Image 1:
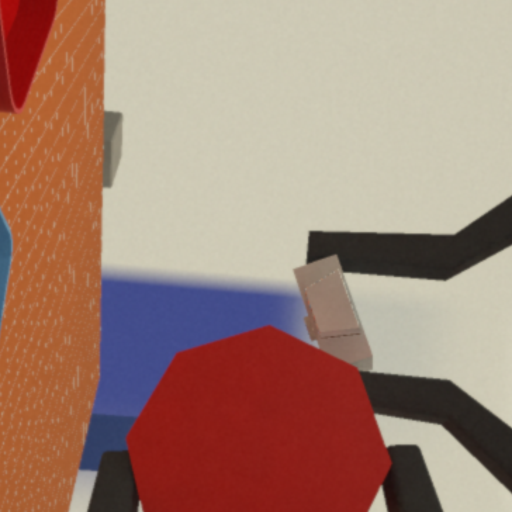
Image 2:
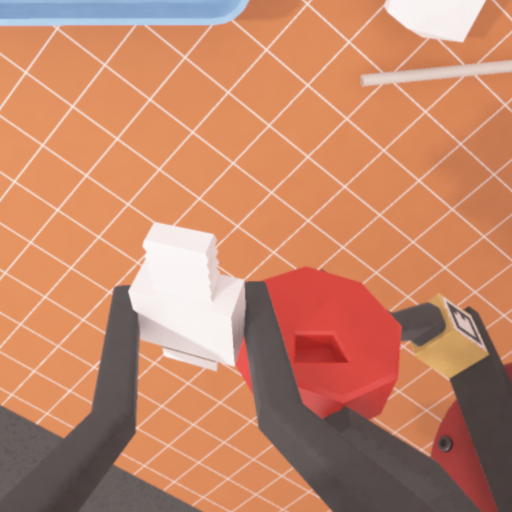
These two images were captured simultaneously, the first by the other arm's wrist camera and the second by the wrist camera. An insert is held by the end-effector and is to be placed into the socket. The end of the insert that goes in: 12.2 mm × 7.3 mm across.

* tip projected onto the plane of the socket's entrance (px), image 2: (195, 356)
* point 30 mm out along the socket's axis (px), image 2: (347, 255)
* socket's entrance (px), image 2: (318, 346)
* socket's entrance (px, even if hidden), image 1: (302, 457)
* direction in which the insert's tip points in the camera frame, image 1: [-0.15, -0.22, -0.96]
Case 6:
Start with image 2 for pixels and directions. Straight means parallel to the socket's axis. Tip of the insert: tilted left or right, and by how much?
Right by 7.1°
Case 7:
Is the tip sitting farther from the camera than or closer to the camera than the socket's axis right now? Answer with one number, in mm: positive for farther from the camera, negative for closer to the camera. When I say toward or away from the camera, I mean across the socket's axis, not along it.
-11.4
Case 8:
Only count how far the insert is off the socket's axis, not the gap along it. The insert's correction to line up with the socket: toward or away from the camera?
Away
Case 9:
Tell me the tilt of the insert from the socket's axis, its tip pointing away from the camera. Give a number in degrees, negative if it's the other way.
5.7
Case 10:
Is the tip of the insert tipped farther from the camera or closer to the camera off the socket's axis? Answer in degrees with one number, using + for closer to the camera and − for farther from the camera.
-5.7
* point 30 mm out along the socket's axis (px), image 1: (304, 484)
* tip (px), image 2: (196, 349)
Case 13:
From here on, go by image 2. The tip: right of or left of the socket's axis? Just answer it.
left
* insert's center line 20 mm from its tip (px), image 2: (187, 294)
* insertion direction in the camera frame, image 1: [-0.08, -0.36, -0.93]
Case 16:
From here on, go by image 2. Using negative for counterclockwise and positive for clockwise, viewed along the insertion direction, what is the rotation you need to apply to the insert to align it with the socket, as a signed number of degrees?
-22.8°
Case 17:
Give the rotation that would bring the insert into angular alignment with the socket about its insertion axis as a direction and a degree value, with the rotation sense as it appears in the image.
anticlockwise 22.8 deg
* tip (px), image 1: (330, 304)
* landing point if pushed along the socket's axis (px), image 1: (330, 299)
